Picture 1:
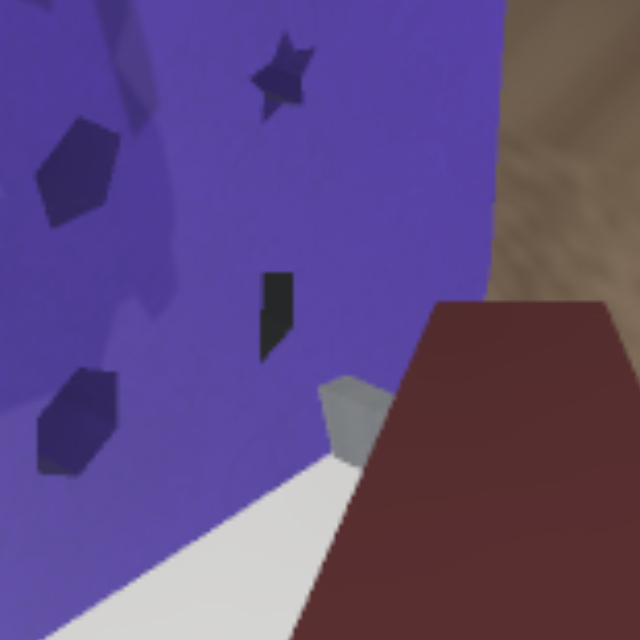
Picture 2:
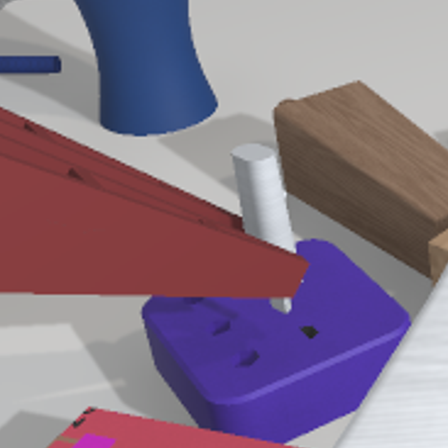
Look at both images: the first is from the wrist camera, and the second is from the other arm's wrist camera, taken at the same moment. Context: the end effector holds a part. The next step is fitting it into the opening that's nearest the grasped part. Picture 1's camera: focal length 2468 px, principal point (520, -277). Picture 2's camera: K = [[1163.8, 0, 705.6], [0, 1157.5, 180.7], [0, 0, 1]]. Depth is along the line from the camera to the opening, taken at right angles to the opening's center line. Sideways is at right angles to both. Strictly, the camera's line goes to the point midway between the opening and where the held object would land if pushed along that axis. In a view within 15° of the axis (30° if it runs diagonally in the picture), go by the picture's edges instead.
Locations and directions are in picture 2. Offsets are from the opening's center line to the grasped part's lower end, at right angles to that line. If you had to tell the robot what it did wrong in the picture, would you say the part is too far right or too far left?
I'd say it's too far left.

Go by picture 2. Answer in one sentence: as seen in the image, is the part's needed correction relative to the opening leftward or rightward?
Its needed correction is rightward.

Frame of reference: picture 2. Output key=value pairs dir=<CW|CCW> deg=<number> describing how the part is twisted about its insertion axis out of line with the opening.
dir=CCW deg=14

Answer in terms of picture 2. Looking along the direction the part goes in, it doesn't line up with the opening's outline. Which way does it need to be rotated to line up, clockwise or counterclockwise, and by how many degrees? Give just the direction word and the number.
clockwise 14

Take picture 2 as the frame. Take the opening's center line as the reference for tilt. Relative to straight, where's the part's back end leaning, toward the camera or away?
It's leaning away from the camera.

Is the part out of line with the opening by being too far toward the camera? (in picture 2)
Yes

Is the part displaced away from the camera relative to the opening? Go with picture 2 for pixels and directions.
No
